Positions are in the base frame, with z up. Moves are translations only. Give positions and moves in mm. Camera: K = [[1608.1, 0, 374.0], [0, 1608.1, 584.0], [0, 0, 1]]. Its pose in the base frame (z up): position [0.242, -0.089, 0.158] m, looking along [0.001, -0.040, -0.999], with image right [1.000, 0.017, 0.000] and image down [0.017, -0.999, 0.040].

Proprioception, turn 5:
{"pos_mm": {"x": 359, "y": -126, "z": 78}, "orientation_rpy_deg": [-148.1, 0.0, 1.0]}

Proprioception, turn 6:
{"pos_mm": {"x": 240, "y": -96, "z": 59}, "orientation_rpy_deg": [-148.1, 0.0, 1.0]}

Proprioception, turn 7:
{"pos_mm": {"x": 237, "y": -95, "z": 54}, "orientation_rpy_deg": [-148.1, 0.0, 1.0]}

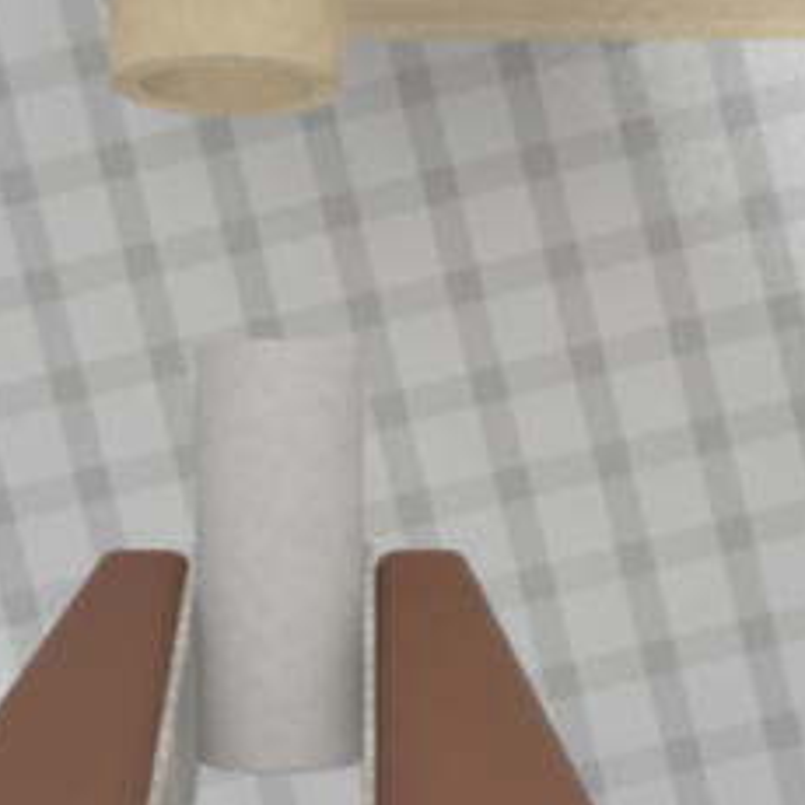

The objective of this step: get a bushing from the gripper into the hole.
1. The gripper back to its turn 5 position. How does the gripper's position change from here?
{"x": 122, "y": -31, "z": 24}
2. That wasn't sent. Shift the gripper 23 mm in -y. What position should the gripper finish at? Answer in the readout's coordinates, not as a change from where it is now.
{"x": 237, "y": -118, "z": 54}
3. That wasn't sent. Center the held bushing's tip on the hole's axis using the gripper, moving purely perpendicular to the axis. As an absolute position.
{"x": 234, "y": -95, "z": 53}
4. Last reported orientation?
[-148.1, 0.0, 1.0]
